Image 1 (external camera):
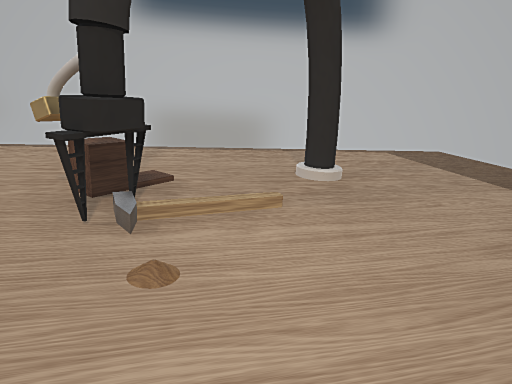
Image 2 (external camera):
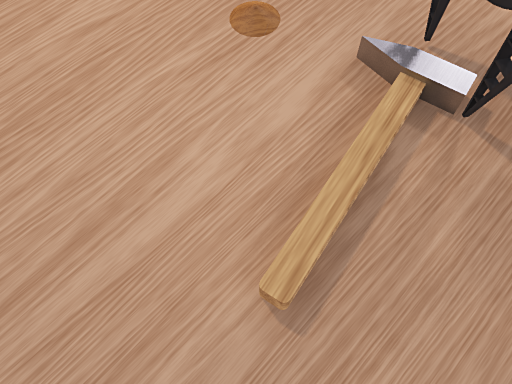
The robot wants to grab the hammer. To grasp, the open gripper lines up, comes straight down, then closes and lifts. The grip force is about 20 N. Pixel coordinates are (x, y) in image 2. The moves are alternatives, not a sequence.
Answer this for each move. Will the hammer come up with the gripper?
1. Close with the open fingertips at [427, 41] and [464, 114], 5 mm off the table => No.
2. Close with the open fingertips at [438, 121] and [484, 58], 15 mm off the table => Yes.
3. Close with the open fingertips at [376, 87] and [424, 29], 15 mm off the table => Yes.
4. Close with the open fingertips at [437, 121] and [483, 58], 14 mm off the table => Yes.
